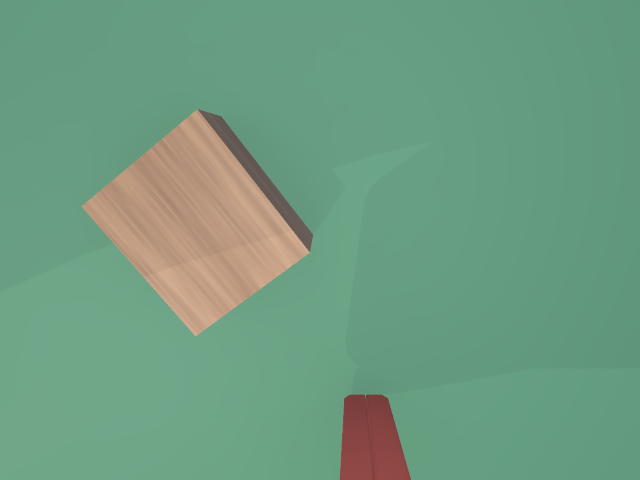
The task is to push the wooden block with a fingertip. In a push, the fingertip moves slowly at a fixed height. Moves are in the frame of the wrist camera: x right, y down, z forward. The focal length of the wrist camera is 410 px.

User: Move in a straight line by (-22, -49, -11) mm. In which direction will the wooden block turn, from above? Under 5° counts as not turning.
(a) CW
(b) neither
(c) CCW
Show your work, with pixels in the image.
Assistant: The push goes from (365, 400) to (284, 221).
In the image, it goes mostly up.
The center of mass is at (208, 222). Projected to the push's height, it's at (214, 218).
The push's line passes right of the center of mass.
Pushing up, right of the center of mass, turns it counterclockwise.
Answer: c

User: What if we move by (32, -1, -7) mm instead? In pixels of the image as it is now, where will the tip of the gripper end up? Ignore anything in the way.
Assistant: (489, 406)

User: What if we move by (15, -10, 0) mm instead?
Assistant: (419, 364)

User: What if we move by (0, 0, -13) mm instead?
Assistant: (370, 420)
